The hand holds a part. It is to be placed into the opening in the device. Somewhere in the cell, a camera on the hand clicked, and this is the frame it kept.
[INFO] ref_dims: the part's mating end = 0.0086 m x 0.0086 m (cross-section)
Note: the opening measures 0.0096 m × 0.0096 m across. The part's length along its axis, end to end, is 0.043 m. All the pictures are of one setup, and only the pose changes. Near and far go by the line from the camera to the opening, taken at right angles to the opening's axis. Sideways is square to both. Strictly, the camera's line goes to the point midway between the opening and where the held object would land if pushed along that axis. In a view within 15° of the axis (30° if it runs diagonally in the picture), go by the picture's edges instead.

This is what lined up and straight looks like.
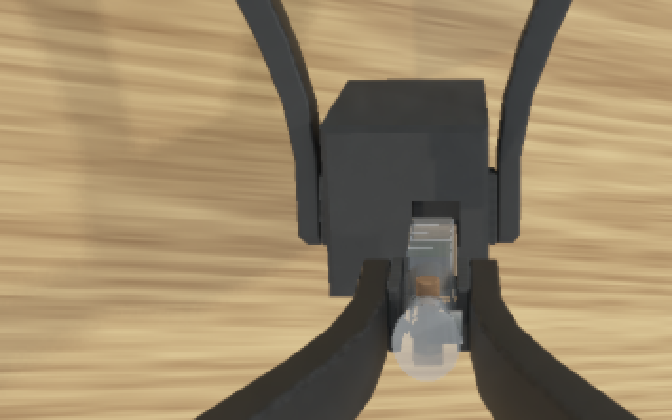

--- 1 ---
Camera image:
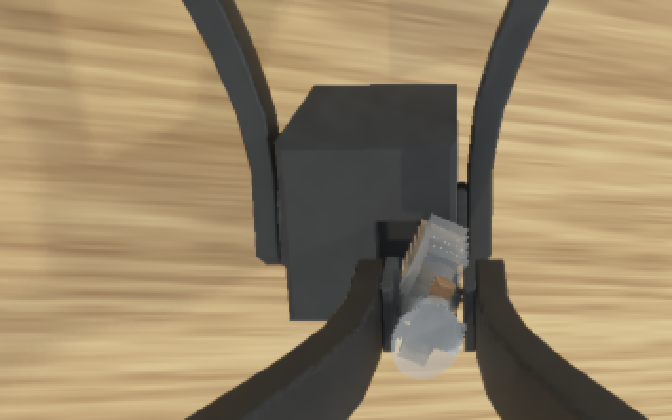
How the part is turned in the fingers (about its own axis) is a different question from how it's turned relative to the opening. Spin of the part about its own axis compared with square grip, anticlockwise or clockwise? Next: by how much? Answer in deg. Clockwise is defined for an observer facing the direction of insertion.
24 degrees clockwise

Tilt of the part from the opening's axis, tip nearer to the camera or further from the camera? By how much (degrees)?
2 degrees further
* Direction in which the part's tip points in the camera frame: [0.01, -0.38, 0.93]

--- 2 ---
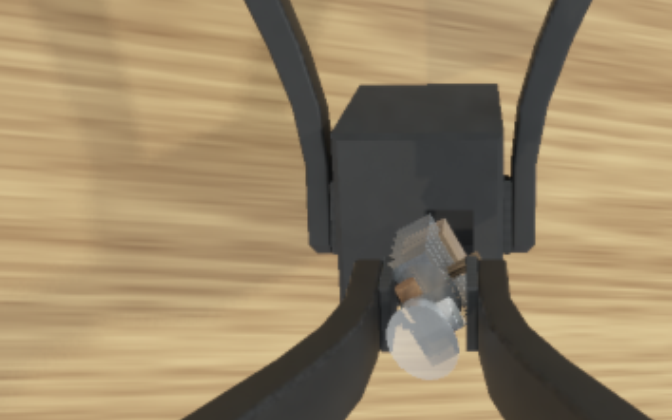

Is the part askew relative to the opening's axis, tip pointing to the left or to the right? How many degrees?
1 degree right

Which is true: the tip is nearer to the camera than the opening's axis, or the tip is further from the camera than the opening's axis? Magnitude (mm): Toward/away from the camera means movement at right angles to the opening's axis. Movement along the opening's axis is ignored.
0.2 mm nearer

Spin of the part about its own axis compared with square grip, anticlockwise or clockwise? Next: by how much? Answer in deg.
29 degrees anticlockwise

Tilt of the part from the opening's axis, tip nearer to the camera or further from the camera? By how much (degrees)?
0 degrees
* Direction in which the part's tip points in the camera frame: [0.03, -0.38, 0.92]

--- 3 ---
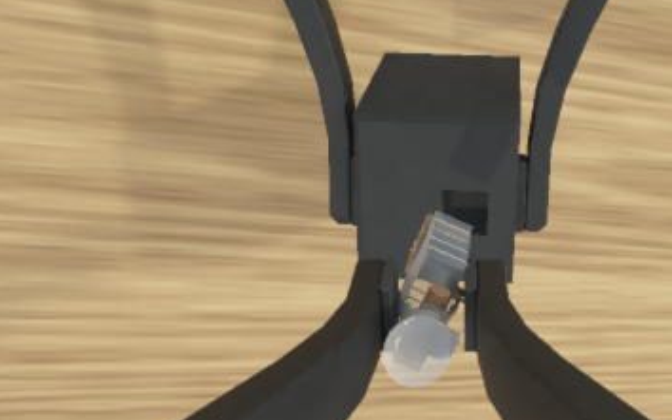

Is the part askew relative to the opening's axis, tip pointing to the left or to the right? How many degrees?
1 degree right

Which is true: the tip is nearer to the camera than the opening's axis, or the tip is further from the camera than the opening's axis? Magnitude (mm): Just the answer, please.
1.1 mm nearer

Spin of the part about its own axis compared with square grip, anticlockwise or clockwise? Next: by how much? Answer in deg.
24 degrees clockwise

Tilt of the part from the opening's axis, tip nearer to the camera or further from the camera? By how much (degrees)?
1 degree further
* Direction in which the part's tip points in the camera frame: [0.07, -0.44, 0.90]

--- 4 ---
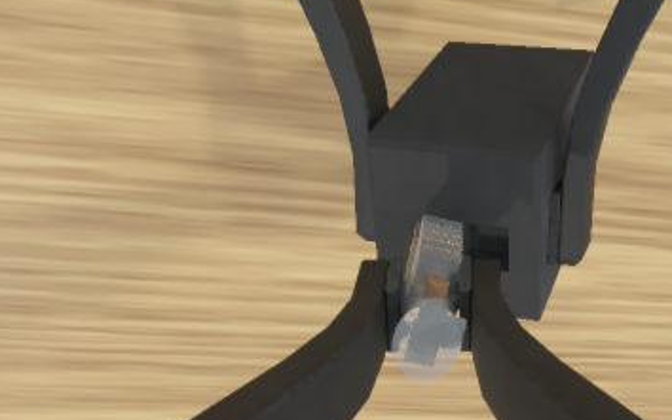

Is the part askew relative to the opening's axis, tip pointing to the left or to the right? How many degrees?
9 degrees left

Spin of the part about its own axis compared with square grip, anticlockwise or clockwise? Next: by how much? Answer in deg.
14 degrees clockwise

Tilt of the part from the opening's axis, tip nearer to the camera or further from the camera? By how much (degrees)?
18 degrees further
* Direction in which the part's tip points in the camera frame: [0.01, -0.38, 0.92]

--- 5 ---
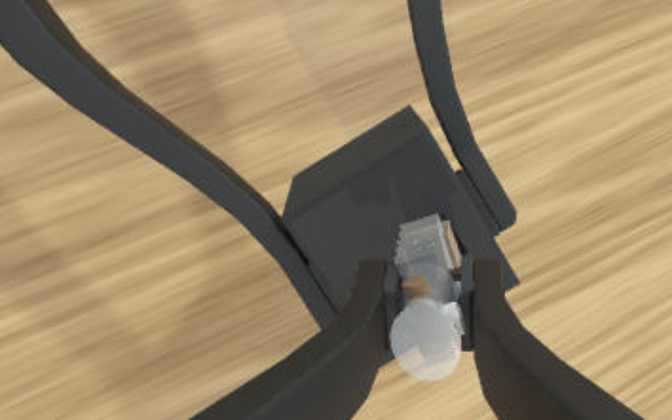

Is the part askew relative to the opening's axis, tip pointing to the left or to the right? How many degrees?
7 degrees right

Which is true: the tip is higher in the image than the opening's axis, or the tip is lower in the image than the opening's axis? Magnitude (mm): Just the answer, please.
1.2 mm higher

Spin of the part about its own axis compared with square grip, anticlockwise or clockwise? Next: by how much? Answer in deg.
18 degrees anticlockwise

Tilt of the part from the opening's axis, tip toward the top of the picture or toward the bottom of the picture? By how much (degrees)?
6 degrees up
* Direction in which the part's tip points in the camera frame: [0.01, -0.38, 0.92]

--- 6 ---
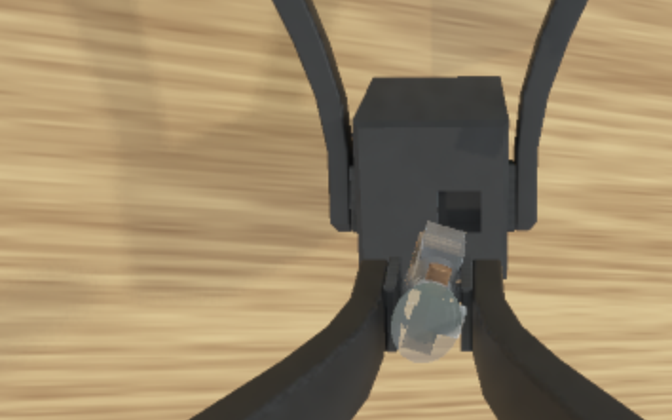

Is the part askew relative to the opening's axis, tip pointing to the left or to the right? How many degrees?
1 degree right

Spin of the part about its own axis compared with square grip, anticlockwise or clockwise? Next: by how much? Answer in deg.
17 degrees clockwise

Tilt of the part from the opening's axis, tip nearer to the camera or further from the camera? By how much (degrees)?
8 degrees further
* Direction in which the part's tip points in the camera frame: [0.02, -0.26, 0.96]

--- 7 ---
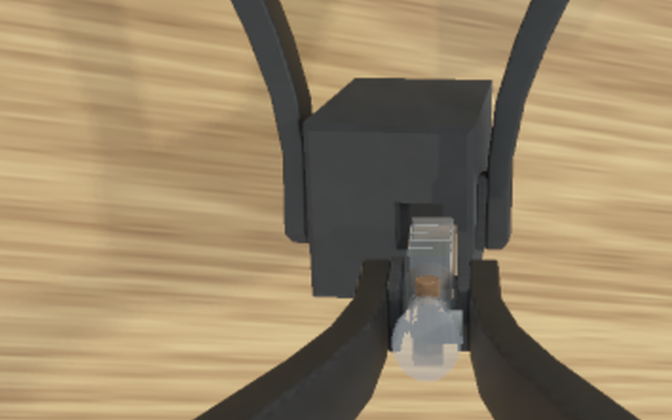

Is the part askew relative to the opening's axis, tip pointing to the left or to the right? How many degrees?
5 degrees left

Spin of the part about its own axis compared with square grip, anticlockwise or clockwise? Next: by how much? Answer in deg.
0 degrees
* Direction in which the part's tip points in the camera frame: [0.01, -0.38, 0.92]
